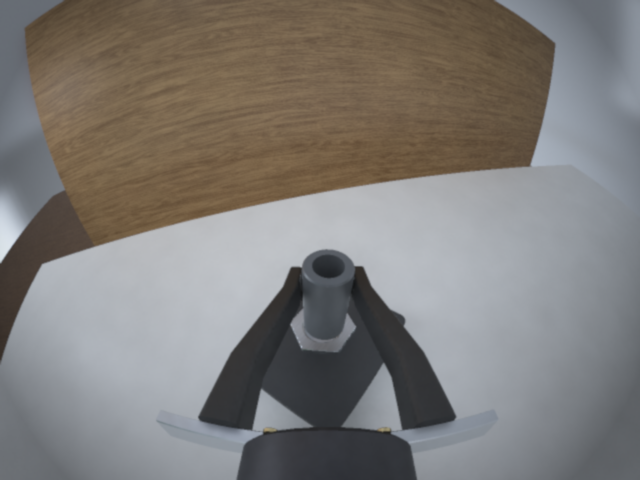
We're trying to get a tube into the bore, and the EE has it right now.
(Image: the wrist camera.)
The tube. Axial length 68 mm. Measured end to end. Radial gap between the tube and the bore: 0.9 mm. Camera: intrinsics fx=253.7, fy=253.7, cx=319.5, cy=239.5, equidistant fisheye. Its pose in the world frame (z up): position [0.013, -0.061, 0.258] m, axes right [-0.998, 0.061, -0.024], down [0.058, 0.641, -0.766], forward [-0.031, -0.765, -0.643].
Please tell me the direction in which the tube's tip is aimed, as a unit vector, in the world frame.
[0.05, 0.00, -1.00]
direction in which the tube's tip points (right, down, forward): [-0.03, 0.77, 0.64]
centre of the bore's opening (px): (322, 324)
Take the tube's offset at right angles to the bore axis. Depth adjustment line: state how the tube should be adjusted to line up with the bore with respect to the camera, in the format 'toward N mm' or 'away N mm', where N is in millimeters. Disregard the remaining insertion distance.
away 13.8 mm
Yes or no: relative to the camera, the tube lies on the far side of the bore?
No
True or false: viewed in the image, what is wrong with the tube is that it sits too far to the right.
True
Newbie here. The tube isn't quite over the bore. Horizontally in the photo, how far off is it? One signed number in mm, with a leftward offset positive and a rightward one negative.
-1.4 mm
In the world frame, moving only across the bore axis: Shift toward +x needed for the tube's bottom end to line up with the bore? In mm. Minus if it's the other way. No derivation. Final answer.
+0.8
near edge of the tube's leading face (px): (324, 340)
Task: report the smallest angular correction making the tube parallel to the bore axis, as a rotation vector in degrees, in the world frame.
[0, 3, 0]
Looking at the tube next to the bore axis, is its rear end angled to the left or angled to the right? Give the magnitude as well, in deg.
right, 3 deg
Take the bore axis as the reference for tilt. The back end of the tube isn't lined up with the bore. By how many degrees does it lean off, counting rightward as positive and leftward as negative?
+3°
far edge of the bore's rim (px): (322, 309)
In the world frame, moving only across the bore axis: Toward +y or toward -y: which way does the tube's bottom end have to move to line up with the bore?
-y
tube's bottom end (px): (324, 322)
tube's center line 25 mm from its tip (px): (325, 305)
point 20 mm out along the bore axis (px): (322, 313)
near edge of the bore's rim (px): (323, 341)
